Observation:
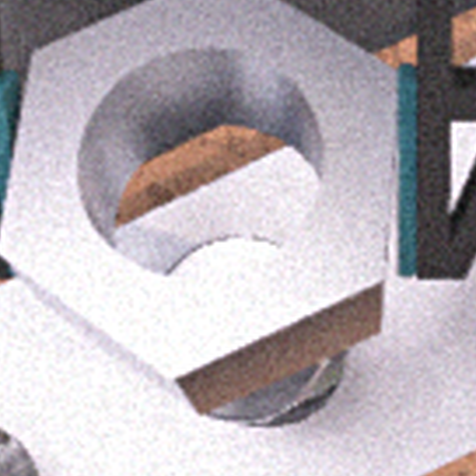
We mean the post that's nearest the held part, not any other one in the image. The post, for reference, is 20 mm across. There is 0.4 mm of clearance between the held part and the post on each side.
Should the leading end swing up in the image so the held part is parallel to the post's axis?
Yes
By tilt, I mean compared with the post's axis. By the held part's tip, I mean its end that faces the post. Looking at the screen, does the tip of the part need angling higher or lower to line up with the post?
Higher
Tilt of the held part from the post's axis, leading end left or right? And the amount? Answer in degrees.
Left, 1 deg
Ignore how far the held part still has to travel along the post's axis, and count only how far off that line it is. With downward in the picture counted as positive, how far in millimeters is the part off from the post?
-9 mm
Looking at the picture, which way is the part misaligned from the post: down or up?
Up
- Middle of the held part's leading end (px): (221, 226)
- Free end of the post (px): (238, 327)
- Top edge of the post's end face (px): (239, 239)
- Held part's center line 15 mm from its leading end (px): (201, 168)
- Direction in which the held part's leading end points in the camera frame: [0.00, 0.27, 0.96]
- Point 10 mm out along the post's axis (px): (225, 319)
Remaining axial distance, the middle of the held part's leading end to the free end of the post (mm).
Hard to tell from nearly end-on: roughly 1 to 15 mm. A side view would help.
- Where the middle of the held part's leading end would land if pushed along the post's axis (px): (234, 241)
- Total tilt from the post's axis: 10 deg
